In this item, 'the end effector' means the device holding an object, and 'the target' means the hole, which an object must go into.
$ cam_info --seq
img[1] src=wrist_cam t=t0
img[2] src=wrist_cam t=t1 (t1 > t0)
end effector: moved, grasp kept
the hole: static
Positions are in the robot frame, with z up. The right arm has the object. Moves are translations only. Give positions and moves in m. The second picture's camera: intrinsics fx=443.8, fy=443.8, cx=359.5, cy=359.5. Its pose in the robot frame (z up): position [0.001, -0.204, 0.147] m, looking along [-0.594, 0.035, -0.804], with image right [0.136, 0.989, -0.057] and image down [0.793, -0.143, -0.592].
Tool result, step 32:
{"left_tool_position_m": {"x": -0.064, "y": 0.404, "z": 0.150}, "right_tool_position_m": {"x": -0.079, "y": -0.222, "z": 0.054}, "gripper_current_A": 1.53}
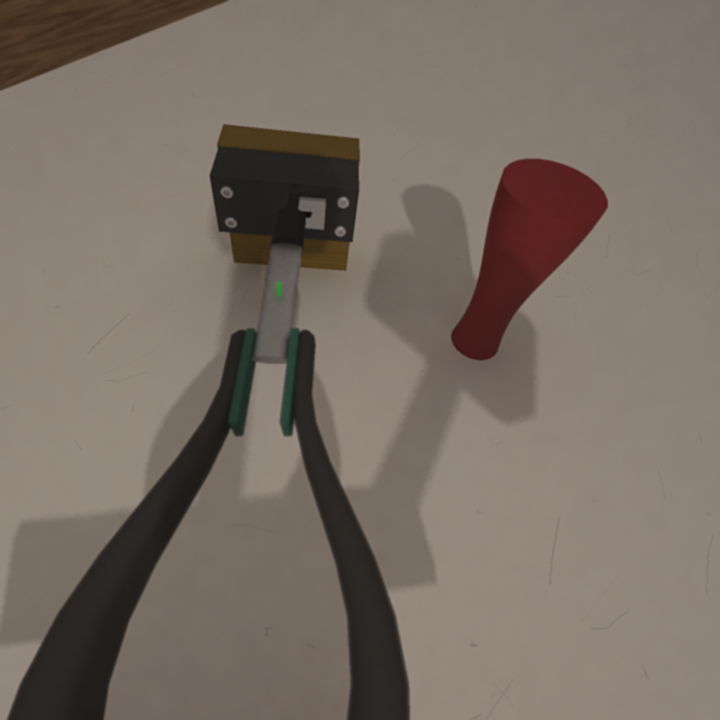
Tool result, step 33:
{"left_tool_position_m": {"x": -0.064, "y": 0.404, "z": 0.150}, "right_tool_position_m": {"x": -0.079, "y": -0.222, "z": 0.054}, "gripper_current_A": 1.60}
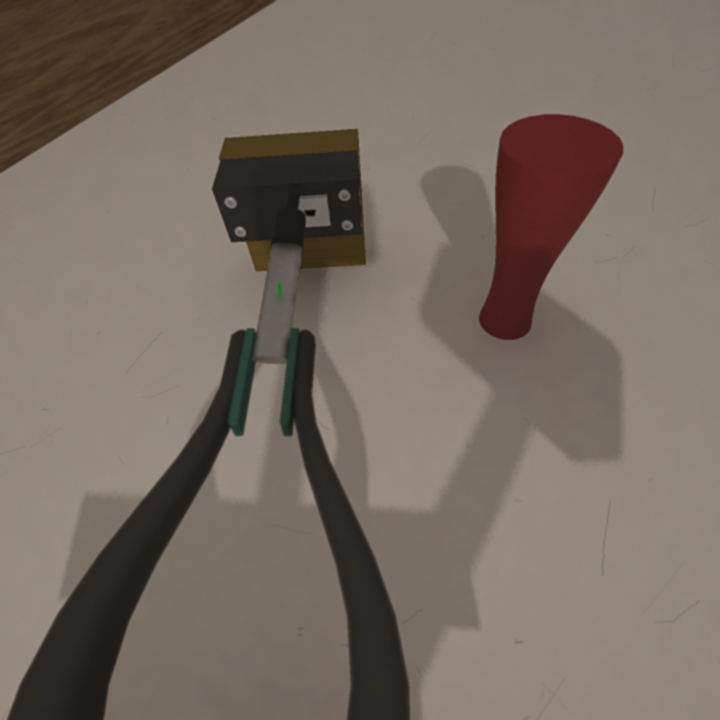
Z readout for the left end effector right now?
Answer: 0.150
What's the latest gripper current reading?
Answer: 1.60 A
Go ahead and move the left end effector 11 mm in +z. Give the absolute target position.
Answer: {"x": -0.064, "y": 0.404, "z": 0.161}
